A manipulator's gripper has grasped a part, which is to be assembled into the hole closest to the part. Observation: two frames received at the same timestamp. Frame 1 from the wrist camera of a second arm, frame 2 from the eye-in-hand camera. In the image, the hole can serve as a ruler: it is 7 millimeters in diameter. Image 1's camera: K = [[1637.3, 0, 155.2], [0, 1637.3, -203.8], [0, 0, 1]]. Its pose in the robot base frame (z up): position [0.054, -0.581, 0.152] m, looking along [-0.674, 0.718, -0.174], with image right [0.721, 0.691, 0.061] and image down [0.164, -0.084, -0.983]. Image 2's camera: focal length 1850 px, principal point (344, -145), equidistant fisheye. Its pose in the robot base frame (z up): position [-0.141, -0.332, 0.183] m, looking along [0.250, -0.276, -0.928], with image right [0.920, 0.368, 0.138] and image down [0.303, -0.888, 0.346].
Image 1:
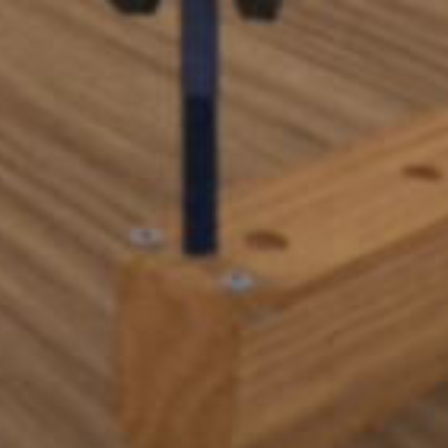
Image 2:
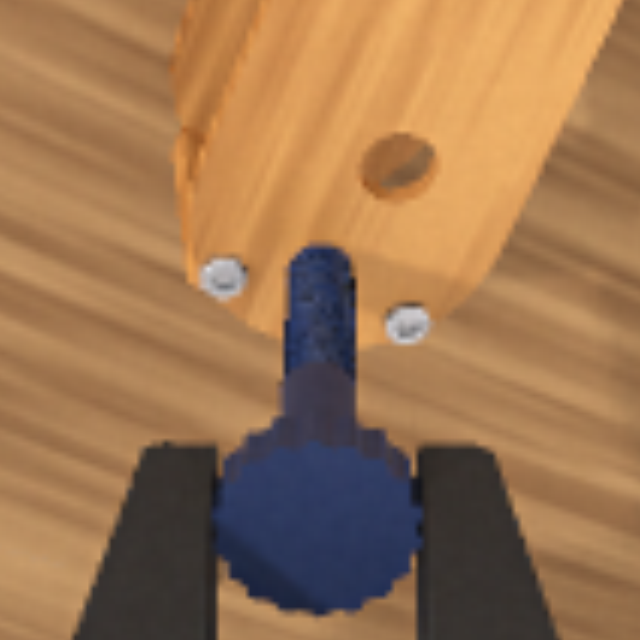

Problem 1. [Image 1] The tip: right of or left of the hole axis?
left

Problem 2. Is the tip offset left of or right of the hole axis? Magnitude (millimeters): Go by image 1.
10 mm left

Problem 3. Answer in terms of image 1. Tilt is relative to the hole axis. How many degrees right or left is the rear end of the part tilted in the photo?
5° left.

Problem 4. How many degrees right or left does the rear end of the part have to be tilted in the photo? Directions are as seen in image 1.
5° right.

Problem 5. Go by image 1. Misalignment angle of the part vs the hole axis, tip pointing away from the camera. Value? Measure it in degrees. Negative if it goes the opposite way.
-11

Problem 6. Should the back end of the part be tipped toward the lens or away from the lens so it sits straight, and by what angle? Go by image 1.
Toward the lens, 11°

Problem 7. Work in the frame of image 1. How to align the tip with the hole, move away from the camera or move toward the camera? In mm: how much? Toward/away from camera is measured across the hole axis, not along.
7 mm away

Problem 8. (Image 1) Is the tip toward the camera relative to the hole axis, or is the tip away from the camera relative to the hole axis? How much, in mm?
7 mm toward

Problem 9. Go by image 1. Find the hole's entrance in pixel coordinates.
(266, 241)

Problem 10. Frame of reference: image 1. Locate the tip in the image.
(199, 252)

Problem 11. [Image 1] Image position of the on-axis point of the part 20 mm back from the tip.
(199, 114)

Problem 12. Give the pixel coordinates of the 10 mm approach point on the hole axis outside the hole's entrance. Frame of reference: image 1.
(270, 178)

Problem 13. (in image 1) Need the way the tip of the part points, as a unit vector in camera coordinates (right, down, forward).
[0.00, 1.00, -0.02]

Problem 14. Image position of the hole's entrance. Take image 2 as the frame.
(399, 168)

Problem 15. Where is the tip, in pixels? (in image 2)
(321, 272)

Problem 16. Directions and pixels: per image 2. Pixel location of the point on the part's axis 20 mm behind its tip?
(319, 376)

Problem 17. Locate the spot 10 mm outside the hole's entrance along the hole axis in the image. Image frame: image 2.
(418, 228)

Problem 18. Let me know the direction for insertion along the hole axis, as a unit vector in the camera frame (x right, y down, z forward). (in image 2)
[-0.14, -0.35, 0.93]

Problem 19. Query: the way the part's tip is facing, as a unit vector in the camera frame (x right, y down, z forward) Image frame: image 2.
[-0.01, -0.20, 0.98]

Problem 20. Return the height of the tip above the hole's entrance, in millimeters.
1

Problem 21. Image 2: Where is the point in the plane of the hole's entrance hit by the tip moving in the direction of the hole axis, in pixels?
(320, 267)

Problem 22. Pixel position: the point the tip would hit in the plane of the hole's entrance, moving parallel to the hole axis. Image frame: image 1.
(199, 256)

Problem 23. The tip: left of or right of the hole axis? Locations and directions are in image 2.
left

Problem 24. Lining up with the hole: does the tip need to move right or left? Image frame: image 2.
right
